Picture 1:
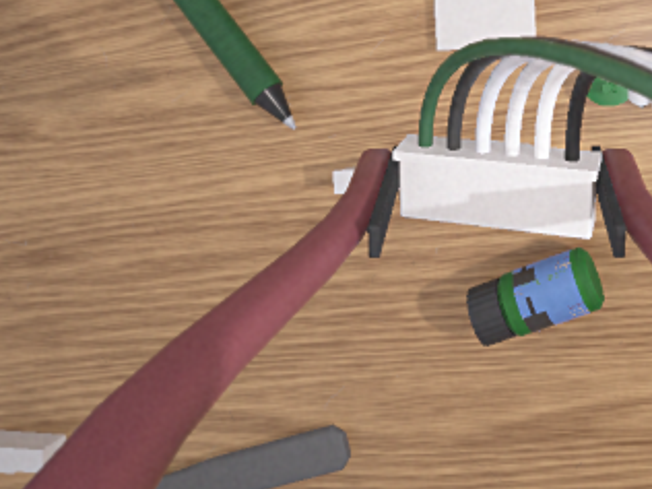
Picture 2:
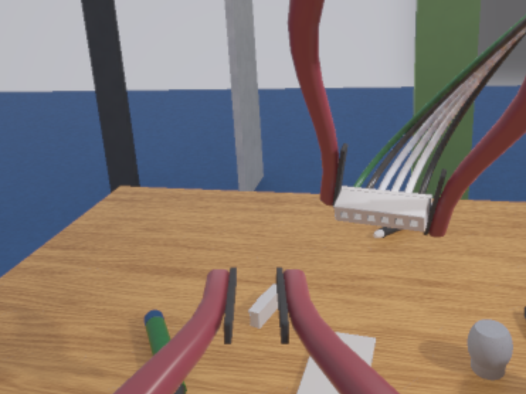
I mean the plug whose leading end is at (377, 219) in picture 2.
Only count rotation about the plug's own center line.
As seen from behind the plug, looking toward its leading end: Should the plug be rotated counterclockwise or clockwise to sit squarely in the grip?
counterclockwise

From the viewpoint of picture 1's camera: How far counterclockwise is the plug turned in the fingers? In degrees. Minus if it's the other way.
-13.2

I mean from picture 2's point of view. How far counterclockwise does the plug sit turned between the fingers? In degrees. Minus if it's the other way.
13.2

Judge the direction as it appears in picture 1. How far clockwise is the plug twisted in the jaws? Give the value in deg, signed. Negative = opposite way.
13.2
